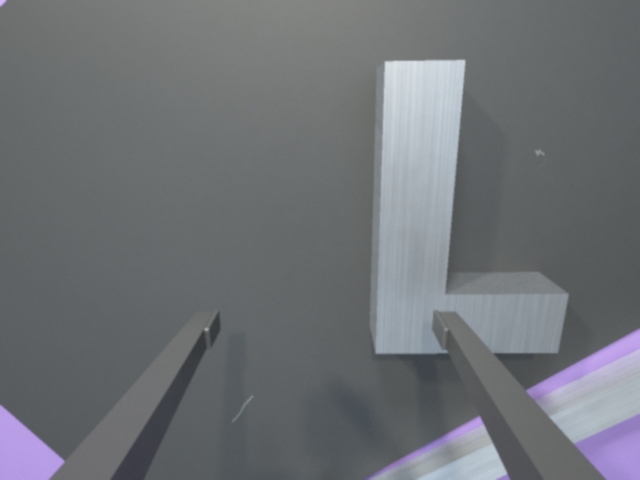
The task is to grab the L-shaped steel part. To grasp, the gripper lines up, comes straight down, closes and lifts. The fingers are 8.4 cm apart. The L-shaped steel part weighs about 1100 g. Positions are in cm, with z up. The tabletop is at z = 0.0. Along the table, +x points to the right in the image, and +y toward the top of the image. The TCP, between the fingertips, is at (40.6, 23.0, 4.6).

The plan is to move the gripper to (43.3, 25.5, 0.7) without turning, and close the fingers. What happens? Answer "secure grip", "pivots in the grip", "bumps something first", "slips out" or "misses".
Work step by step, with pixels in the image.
Open fingertips: (294, 232) and (474, 232)
Their height above the table: 0.7 cm
Way in: clear.
The fingers overlap it by 1.9 cm from their tips.
Width at the pads: 2.9 cm
Once gripped, the pads press on it head-on.
Weight: about 1100 g
Center of mass: (435, 246), 1.3 cm horizontally from the middle of where it's gripped
The pads can hold that.
Answer: secure grip
